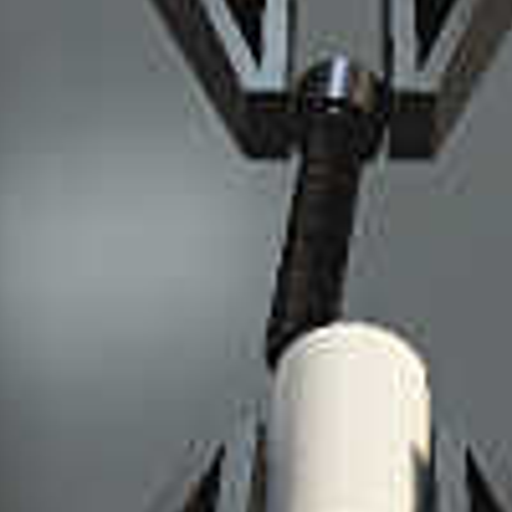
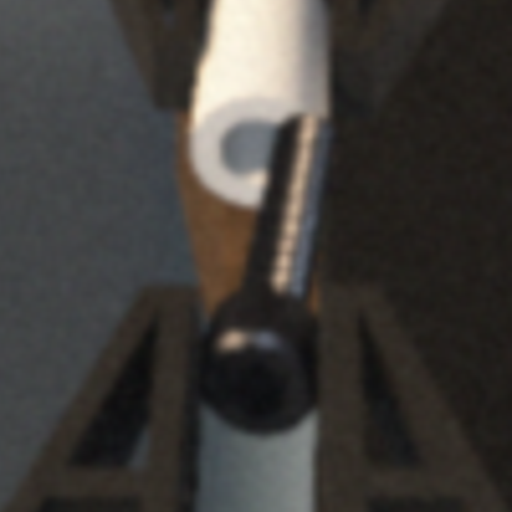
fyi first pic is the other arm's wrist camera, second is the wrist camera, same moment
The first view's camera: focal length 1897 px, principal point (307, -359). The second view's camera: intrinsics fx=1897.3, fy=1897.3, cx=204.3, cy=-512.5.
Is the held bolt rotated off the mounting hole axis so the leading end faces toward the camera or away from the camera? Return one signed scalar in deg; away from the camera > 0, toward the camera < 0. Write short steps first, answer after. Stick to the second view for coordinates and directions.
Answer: Leading end at (306, 139)
30 mm back along its center line: (261, 361)
If it were straight, that would be at (295, 393)
The difference has a component of 27.2 px toward the camera
At about 10.13 px/mm, that's 27.2 / 10.13 = 2.7 mm
Its rear end leans asin(2.7 / 30) = 5° that way, so its leading end points away from the camera
So: 5
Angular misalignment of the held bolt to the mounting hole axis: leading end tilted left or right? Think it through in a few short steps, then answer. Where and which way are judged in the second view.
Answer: Leading end at (306, 139)
30 mm back along its center line: (261, 361)
If it were straight, that would be at (295, 393)
The difference has a component of 35.6 px left
At about 12.98 px/mm, that's 35.6 / 12.98 = 2.7 mm
Its rear end leans asin(2.7 / 30) = 5° that way, so its leading end points right
So: right
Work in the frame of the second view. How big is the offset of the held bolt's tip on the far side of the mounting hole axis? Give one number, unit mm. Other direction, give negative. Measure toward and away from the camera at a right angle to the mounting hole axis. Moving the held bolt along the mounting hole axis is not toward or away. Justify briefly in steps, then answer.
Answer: The second view: leading end at (306, 139), mounting hole at (258, 151)
The first view: leading end at (296, 359), mounting hole at (350, 384)
Let g be the gap along the axis, d the offset away from the second view's camera, and s the offset to the right in the second view
s ≈ 4.3 mm
In the second view it looks -1.5 mm out along the axis: 0.63 g + 0.78 d - 0.01 s = -1.5
In the first view it looks 1.7 mm out along the axis: 0.69 g - 0.72 d - 0.07 s = 1.7
Solving: g = 0.5 mm, d = -2.3 mm
So: -2.3
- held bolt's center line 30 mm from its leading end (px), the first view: (339, 114)
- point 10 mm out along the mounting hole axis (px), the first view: (353, 300)
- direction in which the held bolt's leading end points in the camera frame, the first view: [-0.13, 0.46, -0.88]
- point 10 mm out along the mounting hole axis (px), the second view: (252, 226)
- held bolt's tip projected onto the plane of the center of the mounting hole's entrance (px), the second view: (306, 135)
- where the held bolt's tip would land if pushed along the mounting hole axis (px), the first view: (296, 364)
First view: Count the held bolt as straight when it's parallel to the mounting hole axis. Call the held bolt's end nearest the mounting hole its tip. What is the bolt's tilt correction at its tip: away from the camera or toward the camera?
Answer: The tip needs 6° toward the camera.
